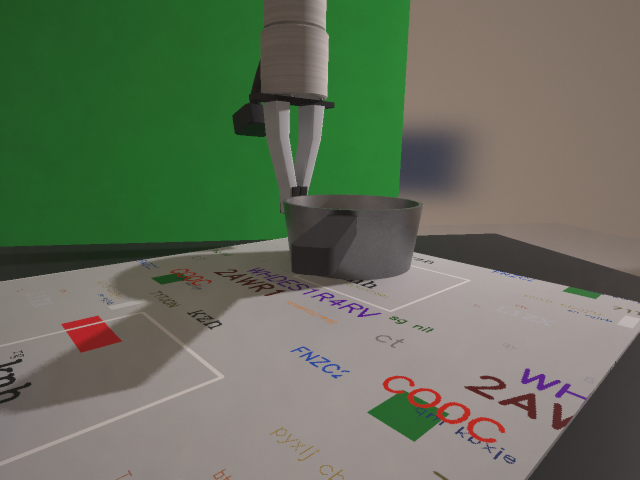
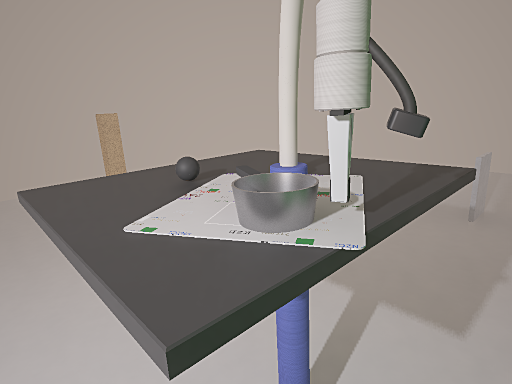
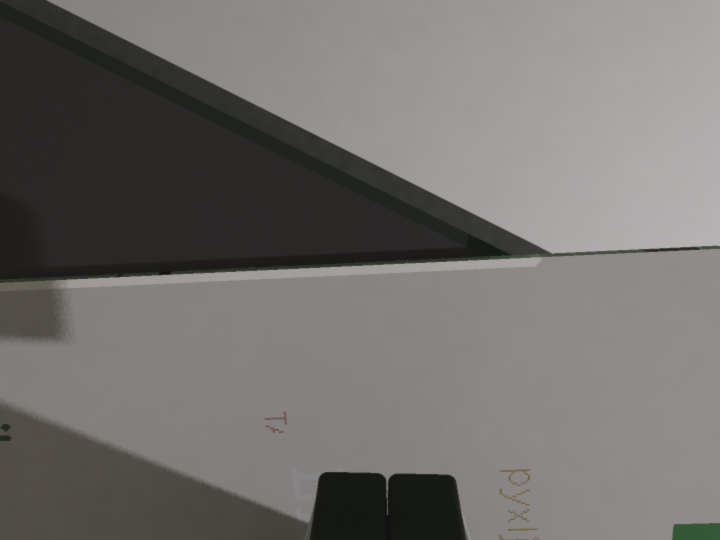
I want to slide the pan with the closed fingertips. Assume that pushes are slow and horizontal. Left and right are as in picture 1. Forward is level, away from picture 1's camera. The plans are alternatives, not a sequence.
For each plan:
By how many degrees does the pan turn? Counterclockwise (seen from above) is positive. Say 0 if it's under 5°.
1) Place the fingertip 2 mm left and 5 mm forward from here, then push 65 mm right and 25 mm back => -25
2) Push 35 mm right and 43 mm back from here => 0
